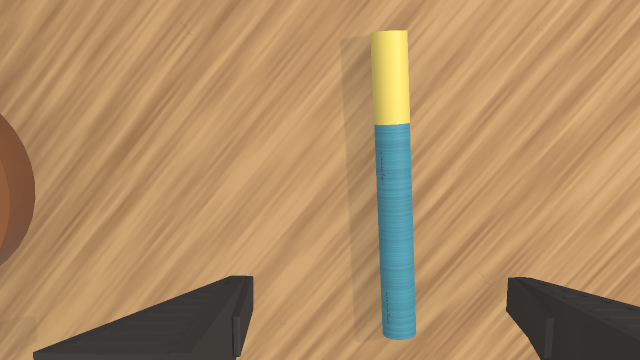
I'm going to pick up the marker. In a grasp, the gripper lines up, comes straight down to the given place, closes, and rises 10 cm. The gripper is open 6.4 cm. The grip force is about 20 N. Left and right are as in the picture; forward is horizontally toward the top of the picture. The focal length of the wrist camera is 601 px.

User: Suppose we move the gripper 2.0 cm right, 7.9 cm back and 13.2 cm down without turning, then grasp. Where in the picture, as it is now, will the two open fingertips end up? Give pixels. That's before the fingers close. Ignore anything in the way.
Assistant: [325, 351] and [455, 352]

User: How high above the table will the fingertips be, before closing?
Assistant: 0.2 cm

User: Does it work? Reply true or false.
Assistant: false

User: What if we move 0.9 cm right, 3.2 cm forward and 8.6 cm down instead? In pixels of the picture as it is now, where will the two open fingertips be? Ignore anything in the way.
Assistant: [298, 134] and [464, 135]

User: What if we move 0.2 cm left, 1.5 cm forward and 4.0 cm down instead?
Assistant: [259, 203] and [462, 204]
